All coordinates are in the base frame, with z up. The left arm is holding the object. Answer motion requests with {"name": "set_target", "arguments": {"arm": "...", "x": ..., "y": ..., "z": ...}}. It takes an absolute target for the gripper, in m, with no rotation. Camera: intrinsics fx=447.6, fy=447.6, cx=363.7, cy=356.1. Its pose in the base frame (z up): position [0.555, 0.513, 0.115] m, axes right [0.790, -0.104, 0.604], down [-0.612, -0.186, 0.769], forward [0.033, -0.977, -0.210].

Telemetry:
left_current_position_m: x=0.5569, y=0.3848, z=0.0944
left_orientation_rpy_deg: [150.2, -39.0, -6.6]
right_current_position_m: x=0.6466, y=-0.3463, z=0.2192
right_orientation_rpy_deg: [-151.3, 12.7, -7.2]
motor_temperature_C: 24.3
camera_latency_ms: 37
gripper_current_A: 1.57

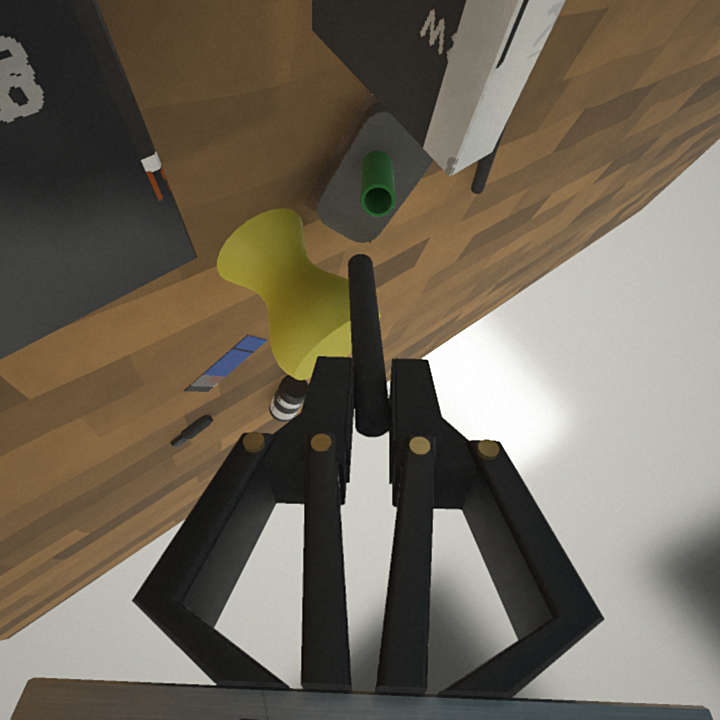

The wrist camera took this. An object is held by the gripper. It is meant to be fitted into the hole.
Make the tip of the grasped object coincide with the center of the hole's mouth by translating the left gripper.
{"name": "set_target", "arguments": {"arm": "left", "x": 0.5771, "y": 0.3886, "z": 0.0800}}
